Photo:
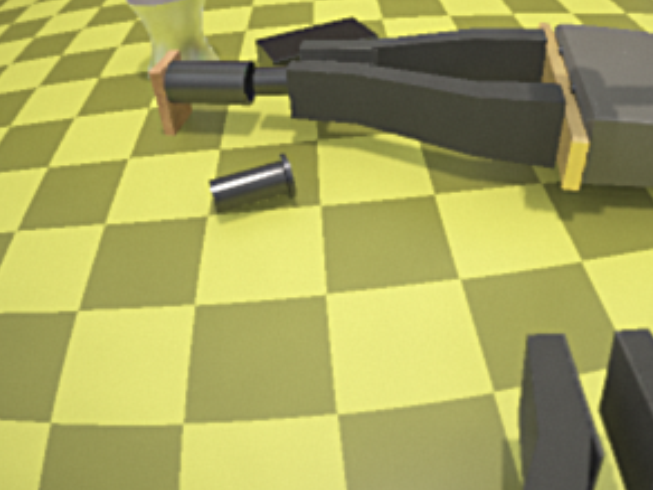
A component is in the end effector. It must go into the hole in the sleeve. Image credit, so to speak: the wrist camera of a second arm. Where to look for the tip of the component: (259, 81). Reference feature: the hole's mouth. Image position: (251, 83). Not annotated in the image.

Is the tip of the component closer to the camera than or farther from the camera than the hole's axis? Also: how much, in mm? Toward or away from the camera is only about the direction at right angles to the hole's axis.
Unclear from this view: somewhere between 6.0 mm closer and 7.0 mm farther. A closer look or another angle would help.
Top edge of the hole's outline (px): (252, 65)
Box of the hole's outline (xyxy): [245, 65, 257, 101]
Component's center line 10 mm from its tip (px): (280, 81)
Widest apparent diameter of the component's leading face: 29 px
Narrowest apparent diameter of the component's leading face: 11 px
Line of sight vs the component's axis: 68.3°
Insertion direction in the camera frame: [-1.00, -0.06, 0.03]
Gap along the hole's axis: 2.9 mm
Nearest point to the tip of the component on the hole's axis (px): (257, 83)
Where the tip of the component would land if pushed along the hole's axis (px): (252, 81)
